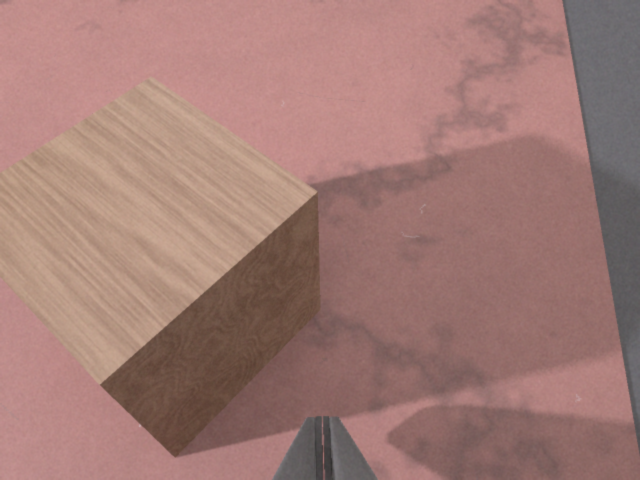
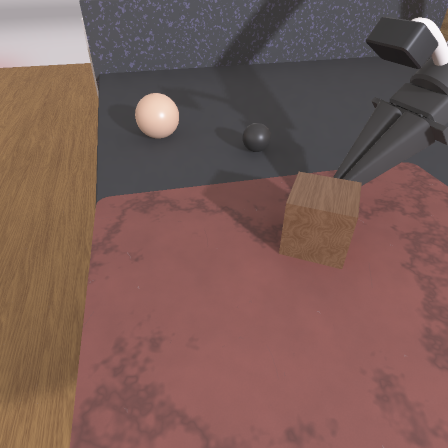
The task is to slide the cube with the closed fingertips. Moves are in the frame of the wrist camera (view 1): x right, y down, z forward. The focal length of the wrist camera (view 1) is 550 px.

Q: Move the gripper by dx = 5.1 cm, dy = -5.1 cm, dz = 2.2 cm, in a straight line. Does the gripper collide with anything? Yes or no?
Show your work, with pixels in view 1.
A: Path of the gripper's tip: (322, 430) to (493, 233)
Height above the table: 1.3 cm to 2.2 cm
Nothing is in the way.
Answer: No

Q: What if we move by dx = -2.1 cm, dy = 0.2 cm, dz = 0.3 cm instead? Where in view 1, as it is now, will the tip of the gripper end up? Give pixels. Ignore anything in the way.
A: (240, 432)
